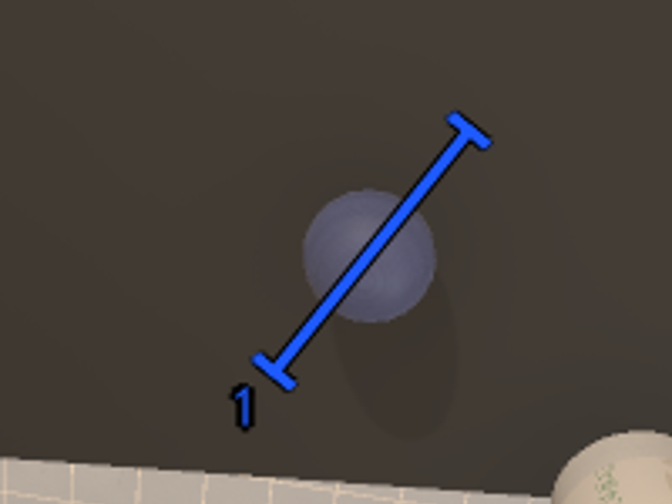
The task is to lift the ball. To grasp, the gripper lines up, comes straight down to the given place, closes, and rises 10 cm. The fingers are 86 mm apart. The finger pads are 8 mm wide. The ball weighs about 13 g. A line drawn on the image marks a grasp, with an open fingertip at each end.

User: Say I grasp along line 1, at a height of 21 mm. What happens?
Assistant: It's held firmly, and lifts cleanly.
